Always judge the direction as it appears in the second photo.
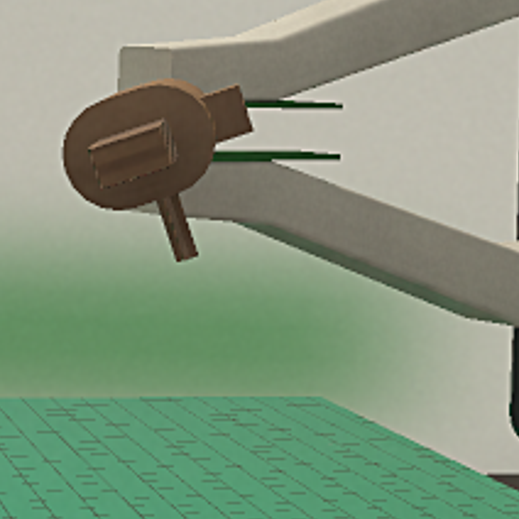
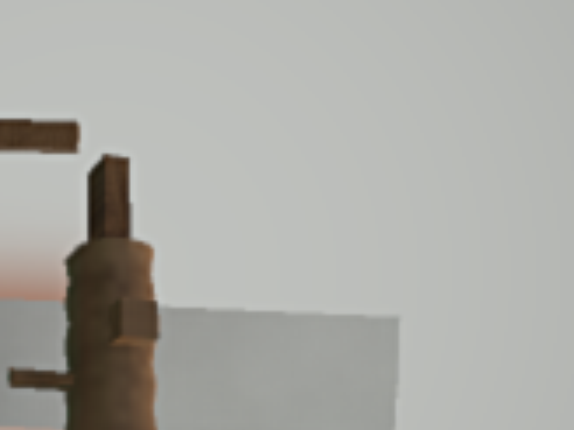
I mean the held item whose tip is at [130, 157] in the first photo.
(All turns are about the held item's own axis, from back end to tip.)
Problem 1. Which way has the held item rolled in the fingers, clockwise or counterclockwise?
clockwise
